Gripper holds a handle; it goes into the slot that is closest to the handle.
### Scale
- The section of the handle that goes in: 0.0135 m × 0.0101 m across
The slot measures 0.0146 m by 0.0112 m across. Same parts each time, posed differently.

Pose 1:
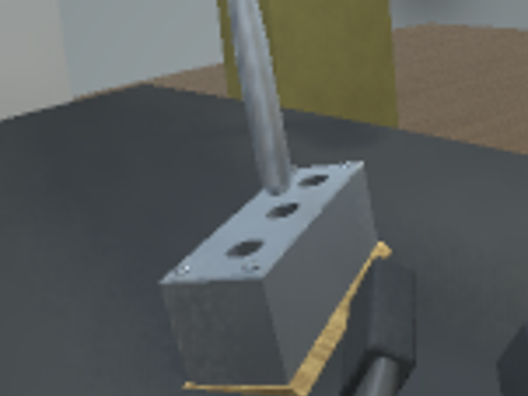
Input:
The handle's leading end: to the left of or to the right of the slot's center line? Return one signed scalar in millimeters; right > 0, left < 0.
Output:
0.3

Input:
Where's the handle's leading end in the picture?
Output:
(279, 192)

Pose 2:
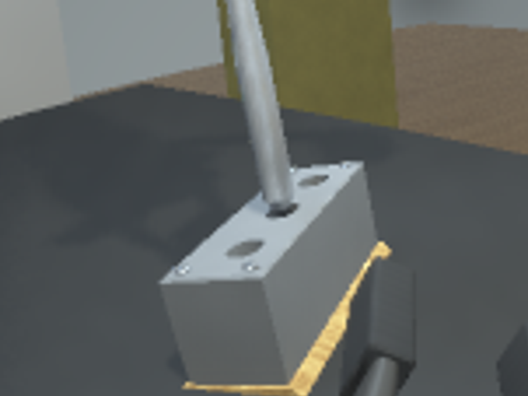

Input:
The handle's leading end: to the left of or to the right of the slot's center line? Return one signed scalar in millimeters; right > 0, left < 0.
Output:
0.0

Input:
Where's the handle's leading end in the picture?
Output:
(281, 206)

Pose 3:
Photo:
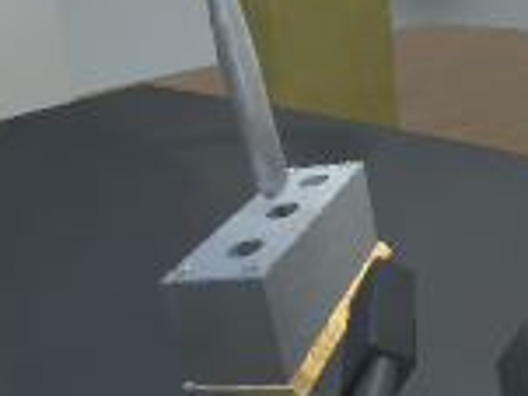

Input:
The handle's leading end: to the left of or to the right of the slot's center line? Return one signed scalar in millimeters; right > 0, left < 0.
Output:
-1.4

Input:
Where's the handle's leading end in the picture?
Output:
(274, 193)

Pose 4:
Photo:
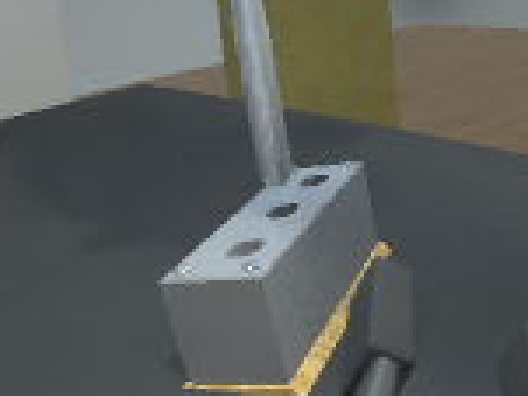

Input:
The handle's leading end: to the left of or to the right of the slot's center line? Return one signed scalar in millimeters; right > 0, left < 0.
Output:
0.4

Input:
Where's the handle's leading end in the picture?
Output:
(278, 184)

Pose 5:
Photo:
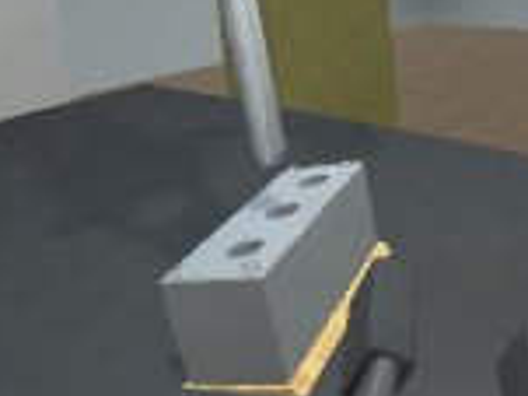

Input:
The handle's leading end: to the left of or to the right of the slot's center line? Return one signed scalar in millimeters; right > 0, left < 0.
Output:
-0.2

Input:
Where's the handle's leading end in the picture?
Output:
(271, 162)
